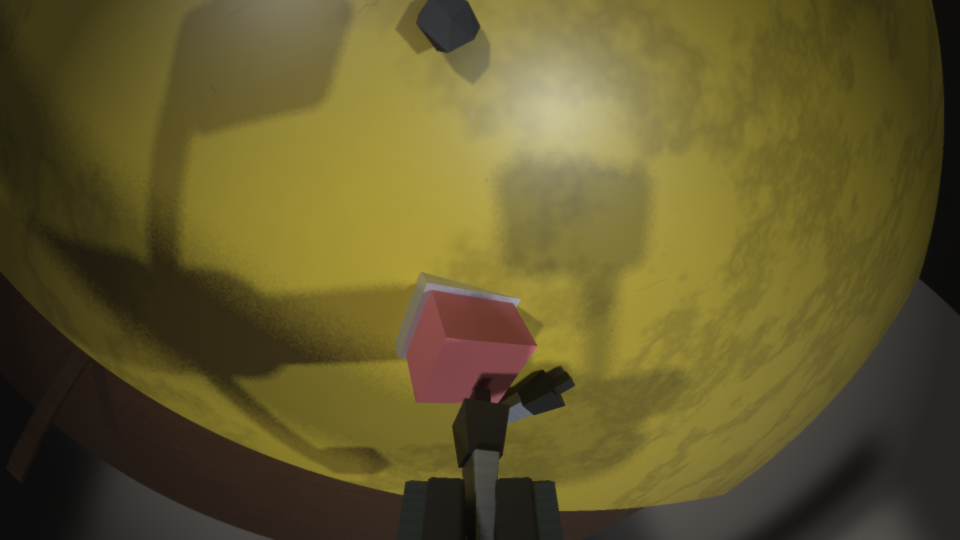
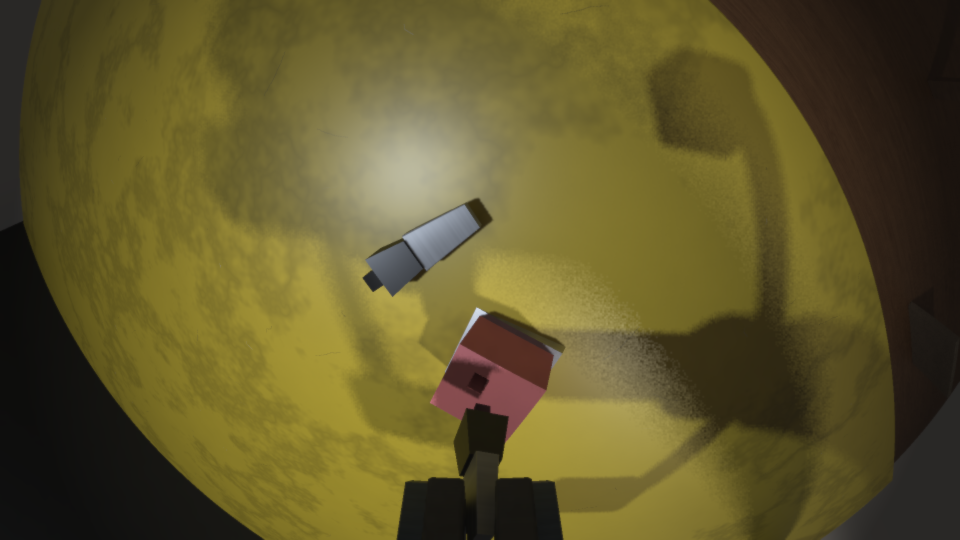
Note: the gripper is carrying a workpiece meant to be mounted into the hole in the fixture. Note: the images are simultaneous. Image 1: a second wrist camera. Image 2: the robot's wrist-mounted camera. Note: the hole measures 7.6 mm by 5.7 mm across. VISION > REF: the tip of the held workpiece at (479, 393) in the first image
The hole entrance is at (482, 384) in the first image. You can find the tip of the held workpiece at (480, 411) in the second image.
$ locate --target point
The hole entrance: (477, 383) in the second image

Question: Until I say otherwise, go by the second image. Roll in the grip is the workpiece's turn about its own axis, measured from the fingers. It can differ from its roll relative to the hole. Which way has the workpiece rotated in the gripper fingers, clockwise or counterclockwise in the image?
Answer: Clockwise

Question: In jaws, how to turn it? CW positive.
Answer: -16°

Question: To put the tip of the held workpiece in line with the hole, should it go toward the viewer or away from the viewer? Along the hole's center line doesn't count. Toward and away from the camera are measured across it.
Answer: toward

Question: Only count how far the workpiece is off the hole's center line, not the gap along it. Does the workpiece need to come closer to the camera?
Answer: Yes.

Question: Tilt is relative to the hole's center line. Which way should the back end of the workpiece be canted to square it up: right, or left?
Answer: It should be canted left.

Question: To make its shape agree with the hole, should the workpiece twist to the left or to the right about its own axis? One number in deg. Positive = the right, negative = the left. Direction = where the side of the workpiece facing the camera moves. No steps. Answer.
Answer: 8

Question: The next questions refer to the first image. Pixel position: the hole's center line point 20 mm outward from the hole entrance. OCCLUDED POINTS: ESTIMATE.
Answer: (499, 430)

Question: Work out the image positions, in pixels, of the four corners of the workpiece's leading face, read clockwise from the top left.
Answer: (475, 385), (490, 388), (484, 400), (469, 397)

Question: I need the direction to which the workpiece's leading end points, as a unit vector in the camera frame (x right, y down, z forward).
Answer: [0.00, -0.55, 0.84]

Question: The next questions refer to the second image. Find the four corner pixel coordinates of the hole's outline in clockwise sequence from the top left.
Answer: (475, 373), (488, 380), (480, 394), (467, 386)

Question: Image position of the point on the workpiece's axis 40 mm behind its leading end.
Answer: (480, 507)

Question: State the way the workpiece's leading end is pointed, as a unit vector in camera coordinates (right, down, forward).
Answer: [0.00, -0.34, 0.94]

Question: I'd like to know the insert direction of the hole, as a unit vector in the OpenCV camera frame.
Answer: [0.29, -0.30, 0.91]

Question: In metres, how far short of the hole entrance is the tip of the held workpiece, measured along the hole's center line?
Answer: 0.0075 m

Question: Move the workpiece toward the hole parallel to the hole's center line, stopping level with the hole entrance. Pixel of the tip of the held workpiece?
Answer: (486, 398)

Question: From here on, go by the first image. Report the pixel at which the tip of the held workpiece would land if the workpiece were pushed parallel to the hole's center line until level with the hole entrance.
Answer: (473, 376)
